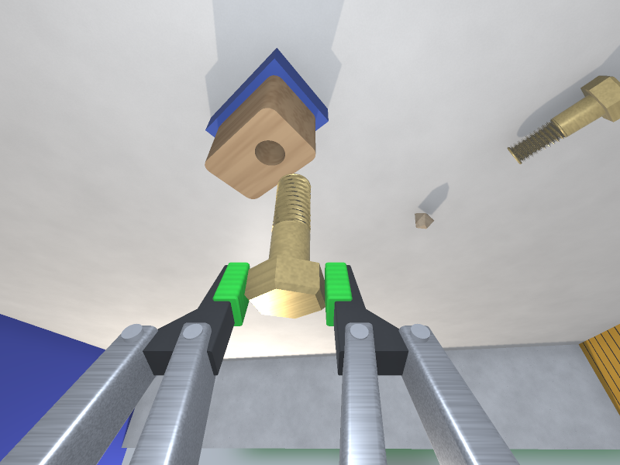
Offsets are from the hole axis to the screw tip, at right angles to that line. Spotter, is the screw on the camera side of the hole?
Yes
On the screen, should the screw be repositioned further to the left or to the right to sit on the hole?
It should be repositioned further to the left.
